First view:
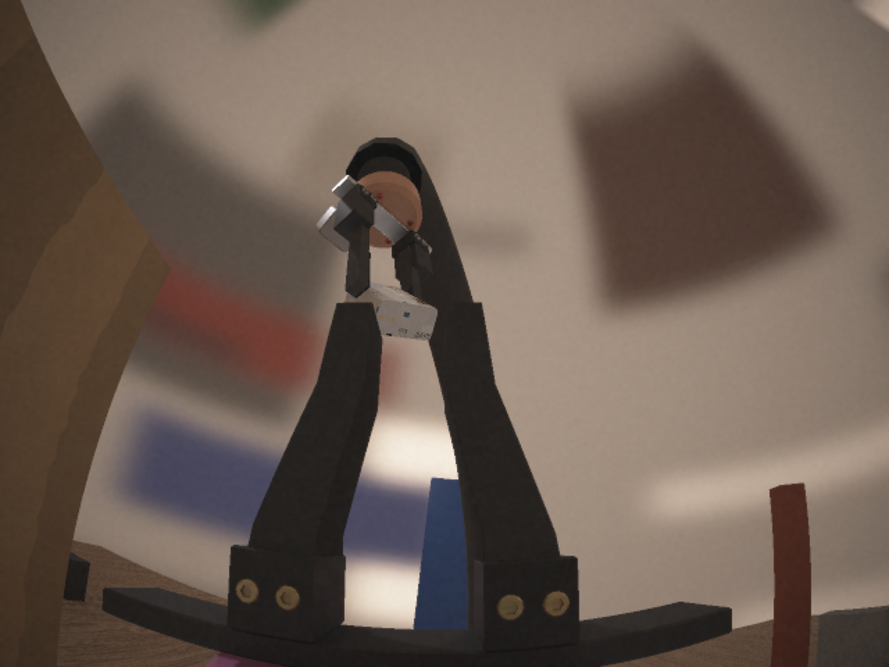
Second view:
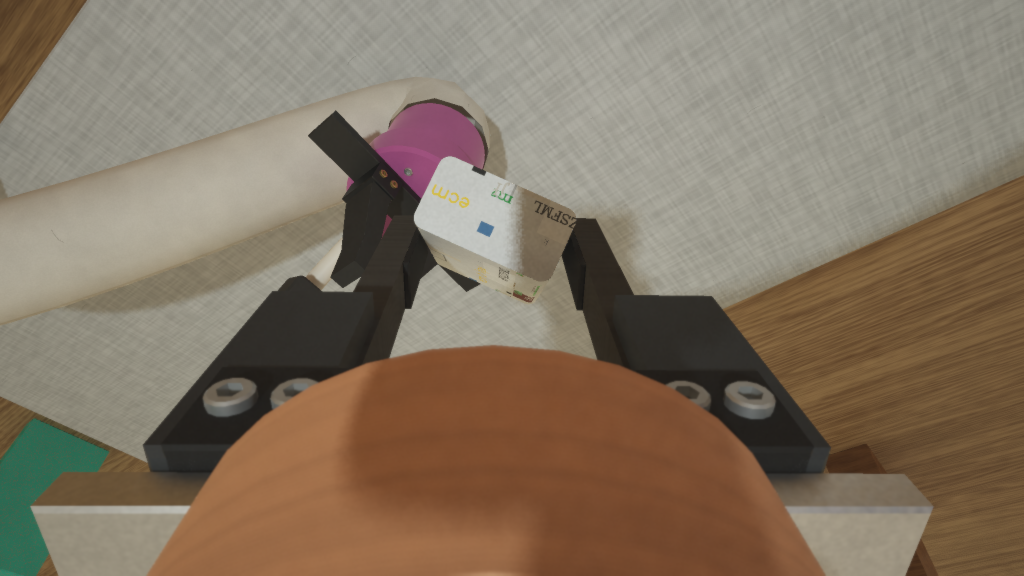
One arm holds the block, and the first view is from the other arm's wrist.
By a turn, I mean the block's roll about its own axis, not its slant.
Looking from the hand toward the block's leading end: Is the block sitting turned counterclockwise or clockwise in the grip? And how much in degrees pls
Clockwise, 23.9°

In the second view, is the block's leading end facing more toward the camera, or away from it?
Away
